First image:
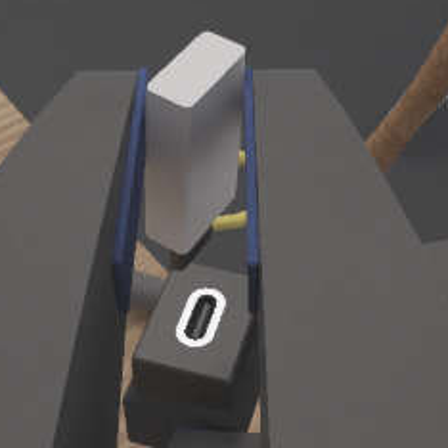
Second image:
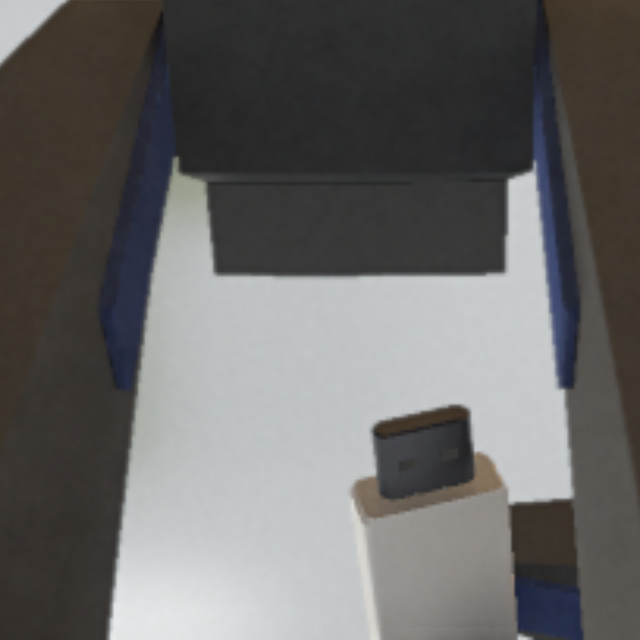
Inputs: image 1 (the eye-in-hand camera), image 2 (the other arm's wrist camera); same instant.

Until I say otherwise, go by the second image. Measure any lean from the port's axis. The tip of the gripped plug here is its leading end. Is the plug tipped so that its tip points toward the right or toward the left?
Its tip points toward the left.
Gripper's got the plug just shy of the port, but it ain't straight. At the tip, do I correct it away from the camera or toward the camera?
Toward
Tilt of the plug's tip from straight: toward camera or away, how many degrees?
Away, 4°
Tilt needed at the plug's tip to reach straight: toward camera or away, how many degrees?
Toward, 4°
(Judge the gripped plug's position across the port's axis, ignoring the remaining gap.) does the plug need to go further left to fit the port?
yes
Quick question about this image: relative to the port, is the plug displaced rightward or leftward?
It's displaced rightward.
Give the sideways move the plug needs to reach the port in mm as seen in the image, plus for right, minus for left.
-4.0 mm
